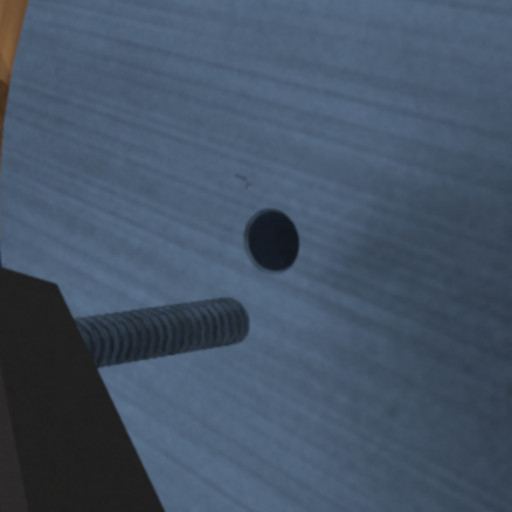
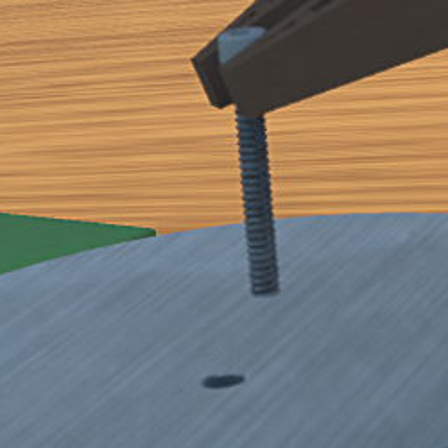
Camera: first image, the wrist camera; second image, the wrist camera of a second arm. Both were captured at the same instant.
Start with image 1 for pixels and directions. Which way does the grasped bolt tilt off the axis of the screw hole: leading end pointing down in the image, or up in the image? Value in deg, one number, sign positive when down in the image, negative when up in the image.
-2.7
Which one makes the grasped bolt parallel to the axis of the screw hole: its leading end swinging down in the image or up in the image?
Down
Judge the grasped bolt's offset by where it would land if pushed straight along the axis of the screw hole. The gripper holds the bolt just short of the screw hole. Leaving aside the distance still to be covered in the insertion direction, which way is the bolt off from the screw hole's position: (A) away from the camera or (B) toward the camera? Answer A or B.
B
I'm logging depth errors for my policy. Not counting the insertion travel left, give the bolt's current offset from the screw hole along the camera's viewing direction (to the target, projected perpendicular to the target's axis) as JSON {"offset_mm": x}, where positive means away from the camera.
{"offset_mm": -2.5}
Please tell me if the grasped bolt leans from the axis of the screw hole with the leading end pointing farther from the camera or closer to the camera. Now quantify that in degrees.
Closer, 0.6°
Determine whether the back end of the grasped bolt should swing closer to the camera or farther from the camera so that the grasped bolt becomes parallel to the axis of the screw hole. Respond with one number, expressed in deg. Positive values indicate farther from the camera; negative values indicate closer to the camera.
-0.6
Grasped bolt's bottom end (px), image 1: (232, 320)
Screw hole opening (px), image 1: (270, 241)
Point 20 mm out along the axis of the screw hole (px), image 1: (121, 243)
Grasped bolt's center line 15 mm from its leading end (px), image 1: (107, 339)
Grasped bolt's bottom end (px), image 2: (265, 293)
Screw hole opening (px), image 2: (224, 380)
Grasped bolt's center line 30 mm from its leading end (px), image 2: (245, 58)
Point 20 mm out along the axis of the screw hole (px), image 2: (202, 230)
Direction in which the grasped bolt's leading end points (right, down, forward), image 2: [0.11, 0.92, 0.38]
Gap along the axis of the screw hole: 10.0 mm
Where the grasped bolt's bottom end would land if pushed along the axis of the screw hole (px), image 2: (275, 367)
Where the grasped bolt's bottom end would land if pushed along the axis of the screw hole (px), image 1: (302, 314)
